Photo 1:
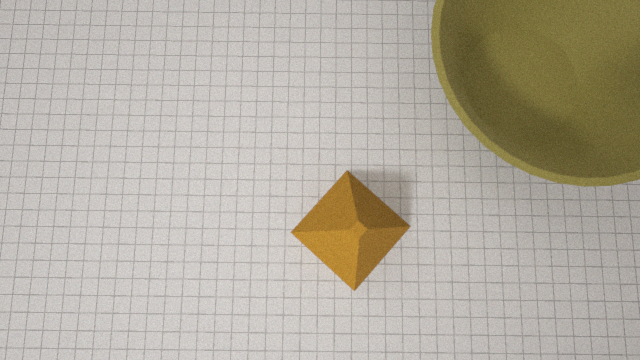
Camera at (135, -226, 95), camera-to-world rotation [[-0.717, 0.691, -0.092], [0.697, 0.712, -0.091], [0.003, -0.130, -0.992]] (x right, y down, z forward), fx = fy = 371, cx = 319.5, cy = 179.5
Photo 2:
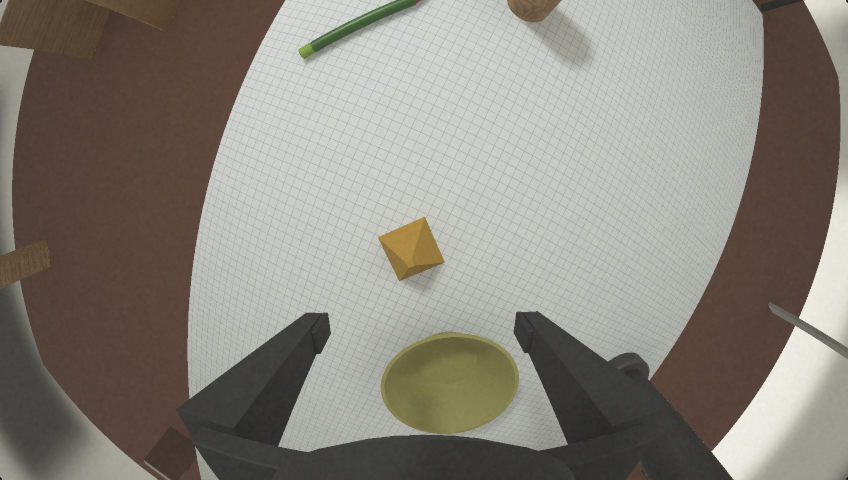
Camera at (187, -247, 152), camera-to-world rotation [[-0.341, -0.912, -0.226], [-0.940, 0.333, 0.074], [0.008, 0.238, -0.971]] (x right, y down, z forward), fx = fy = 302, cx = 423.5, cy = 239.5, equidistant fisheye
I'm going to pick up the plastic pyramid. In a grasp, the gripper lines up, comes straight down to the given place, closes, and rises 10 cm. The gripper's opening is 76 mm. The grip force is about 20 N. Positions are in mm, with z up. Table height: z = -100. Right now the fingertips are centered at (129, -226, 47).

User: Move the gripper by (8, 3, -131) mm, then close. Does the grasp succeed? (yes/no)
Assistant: no

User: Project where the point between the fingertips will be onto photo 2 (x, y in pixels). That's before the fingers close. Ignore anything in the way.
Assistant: (414, 235)

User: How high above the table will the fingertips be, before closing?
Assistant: 15 mm
